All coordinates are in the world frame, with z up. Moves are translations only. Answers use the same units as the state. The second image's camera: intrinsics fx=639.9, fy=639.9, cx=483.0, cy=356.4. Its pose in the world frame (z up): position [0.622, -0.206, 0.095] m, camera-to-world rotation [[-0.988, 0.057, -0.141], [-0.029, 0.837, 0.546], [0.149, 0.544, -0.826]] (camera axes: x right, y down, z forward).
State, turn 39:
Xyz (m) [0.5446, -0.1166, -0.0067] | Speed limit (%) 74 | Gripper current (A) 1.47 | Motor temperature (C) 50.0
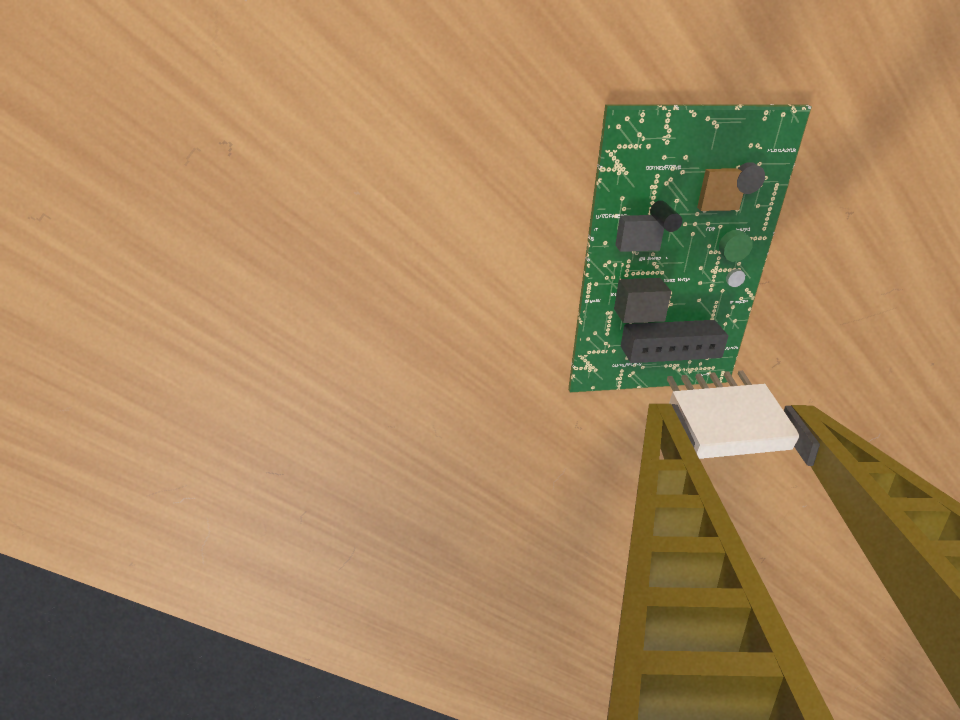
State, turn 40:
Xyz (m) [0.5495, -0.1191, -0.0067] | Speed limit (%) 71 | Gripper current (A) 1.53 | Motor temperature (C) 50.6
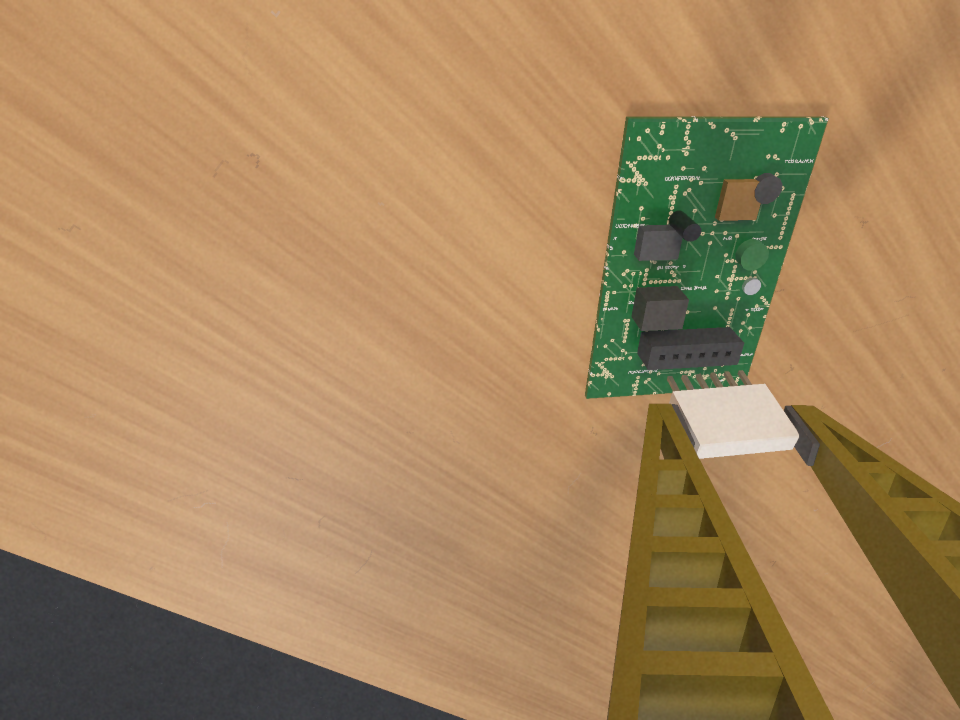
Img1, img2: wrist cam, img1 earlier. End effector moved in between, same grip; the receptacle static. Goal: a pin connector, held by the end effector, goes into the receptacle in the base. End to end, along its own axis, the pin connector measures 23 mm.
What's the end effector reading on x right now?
0.5495 m

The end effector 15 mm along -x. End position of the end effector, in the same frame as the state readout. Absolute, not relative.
[0.5345, -0.1191, -0.0067]

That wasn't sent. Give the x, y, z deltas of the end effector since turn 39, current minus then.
[0.0049, -0.0025, 0.0000]

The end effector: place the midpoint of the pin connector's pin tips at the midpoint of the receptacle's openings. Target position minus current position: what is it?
[-0.0027, 0.0016, -0.0103]
